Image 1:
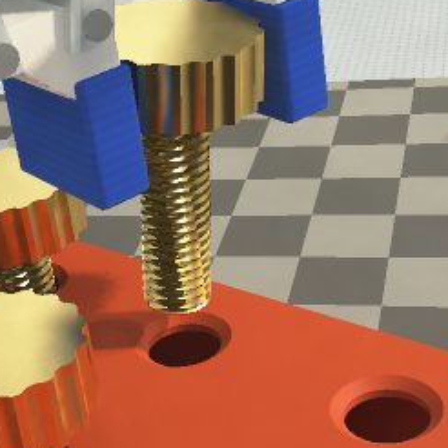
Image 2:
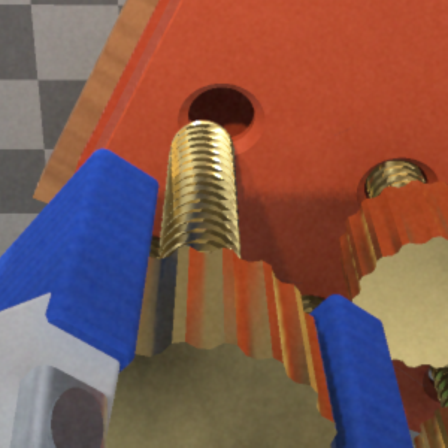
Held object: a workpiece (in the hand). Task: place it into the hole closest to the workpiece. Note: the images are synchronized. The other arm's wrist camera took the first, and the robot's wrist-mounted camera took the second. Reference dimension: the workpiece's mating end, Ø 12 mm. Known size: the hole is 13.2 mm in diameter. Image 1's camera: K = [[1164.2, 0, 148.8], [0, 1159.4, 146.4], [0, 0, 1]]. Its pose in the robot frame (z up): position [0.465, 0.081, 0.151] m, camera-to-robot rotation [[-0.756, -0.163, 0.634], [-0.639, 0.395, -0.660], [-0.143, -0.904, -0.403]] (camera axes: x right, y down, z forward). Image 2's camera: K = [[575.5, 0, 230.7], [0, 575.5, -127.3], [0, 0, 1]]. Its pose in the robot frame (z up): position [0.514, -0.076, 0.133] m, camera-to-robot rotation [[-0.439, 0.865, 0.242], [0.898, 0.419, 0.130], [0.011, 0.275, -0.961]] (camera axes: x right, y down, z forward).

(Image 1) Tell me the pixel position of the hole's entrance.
(182,338)
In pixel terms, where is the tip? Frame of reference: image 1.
(177,297)
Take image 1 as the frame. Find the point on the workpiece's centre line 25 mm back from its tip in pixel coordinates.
(174,172)
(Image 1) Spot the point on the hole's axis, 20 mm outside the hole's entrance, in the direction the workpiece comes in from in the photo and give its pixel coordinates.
(167,238)
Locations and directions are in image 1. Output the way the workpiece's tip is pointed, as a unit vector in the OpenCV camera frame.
[0.03, 0.89, 0.46]
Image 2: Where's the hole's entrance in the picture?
(221,121)
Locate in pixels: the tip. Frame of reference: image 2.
(202,147)
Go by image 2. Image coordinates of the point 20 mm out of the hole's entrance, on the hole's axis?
(220,206)
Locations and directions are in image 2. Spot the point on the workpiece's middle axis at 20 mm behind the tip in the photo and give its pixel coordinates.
(200,231)
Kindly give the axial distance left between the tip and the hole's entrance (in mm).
6.1
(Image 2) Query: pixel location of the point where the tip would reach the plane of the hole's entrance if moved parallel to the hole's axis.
(203,125)
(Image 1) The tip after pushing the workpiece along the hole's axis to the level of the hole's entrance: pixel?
(182,326)
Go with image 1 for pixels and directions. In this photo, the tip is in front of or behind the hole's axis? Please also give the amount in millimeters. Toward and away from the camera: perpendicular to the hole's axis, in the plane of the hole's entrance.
3.7 mm behind
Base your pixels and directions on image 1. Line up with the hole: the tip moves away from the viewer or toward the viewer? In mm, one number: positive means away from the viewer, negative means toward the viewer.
-3.7
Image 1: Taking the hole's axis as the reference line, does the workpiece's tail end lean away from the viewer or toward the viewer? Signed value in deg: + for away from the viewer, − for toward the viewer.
-3.5
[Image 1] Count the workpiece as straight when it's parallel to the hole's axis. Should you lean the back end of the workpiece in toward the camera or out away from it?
away
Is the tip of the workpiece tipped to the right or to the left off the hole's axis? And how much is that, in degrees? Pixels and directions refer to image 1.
6.2° left
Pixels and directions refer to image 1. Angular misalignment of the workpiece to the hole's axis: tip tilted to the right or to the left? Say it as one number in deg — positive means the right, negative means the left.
-6.2
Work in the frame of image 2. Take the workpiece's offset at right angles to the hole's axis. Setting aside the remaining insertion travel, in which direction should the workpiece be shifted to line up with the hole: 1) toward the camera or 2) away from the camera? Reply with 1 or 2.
1
